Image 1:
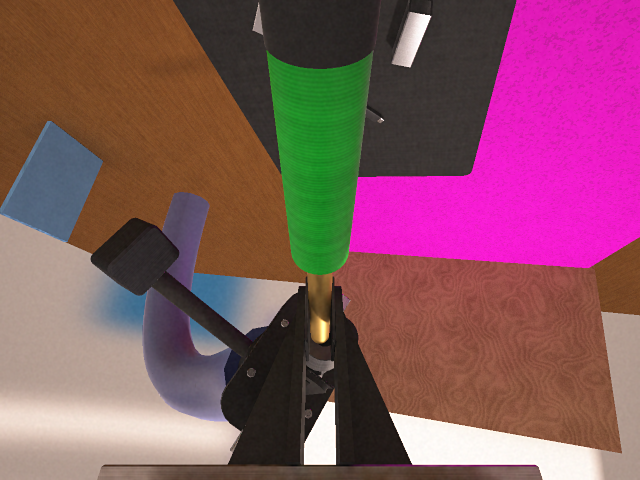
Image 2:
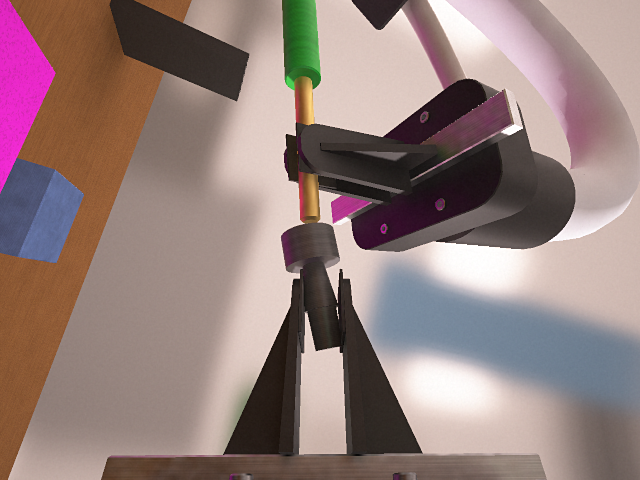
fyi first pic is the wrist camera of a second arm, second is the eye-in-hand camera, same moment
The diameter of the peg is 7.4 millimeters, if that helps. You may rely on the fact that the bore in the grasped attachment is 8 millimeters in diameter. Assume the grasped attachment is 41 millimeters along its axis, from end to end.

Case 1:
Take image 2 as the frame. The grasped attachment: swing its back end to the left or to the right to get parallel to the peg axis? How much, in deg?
left, 7°
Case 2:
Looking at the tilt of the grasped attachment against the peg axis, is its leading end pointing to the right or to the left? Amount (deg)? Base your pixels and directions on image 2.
left, 7°
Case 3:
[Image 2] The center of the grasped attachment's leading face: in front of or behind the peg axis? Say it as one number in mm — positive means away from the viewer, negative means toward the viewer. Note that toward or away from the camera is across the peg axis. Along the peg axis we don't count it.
1.4
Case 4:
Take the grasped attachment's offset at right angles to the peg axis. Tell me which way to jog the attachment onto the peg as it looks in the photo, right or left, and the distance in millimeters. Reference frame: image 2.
Right, 1.4 millimeters
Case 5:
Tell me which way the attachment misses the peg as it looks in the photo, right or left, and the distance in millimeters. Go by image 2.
Left, 1.4 millimeters
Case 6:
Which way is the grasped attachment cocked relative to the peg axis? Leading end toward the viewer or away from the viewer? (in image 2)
away
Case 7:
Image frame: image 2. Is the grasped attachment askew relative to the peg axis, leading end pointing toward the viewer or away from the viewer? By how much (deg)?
away, 3°
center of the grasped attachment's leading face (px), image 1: (324, 337)
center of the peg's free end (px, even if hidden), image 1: (319, 335)
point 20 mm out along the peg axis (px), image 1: (319, 351)
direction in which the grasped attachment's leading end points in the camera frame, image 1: [0.12, -0.65, -0.75]
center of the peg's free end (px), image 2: (310, 222)
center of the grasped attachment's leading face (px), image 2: (307, 233)
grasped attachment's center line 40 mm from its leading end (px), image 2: (328, 346)
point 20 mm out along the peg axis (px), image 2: (313, 276)
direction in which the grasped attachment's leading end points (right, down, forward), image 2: [-0.19, -0.93, 0.32]
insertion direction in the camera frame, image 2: [-0.06, -0.96, 0.27]
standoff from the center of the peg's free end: 3.7 mm
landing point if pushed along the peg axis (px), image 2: (306, 223)
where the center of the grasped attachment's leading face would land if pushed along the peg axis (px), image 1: (324, 334)
